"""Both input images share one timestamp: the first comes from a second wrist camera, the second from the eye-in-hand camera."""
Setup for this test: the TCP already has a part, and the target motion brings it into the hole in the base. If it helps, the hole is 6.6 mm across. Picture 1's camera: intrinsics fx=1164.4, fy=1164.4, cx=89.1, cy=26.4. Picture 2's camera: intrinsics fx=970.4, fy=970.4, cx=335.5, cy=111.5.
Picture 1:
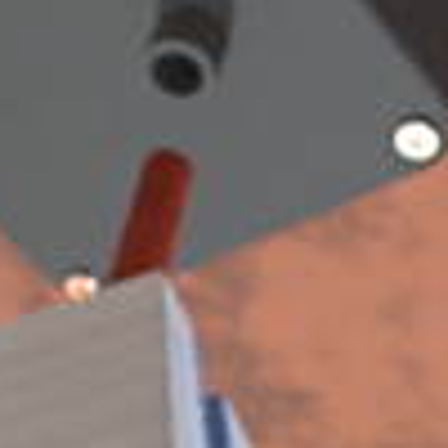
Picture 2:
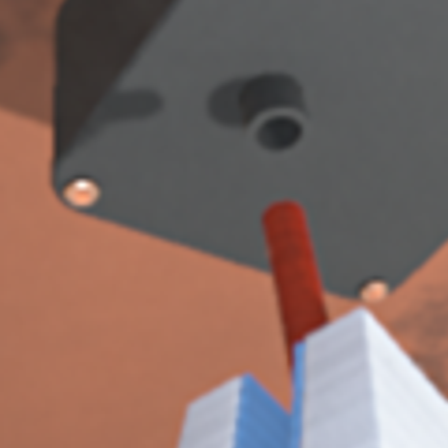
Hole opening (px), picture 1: [176, 74]
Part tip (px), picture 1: [168, 168]
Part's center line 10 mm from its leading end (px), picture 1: [149, 236]
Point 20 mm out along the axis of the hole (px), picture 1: [131, 187]
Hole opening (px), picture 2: [279, 133]
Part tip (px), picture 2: [282, 216]
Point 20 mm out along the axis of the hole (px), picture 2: [304, 242]
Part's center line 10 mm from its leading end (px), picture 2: [295, 277]
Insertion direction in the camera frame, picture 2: [-0.20, -0.65, 0.73]
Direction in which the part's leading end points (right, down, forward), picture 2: [-0.19, -0.61, 0.77]
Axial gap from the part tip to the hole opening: 18 mm
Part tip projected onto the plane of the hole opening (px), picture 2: [262, 119]
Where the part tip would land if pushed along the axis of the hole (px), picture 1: [206, 68]

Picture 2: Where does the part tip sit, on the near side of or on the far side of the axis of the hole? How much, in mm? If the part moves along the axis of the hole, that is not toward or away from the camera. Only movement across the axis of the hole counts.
Near side, 3 mm

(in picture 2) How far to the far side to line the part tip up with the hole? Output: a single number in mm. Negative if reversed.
3

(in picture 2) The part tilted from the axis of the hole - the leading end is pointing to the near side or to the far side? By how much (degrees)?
Far side, 3°

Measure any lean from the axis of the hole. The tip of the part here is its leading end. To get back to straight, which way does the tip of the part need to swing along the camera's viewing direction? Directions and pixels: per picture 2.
Toward the camera

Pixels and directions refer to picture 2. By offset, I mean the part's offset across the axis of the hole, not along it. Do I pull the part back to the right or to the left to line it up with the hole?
right

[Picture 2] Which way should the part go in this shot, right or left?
It should go right.

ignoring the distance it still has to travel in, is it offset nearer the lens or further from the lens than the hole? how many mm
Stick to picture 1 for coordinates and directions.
nearer the lens, 2 mm

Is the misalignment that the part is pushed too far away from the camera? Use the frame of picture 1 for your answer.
No
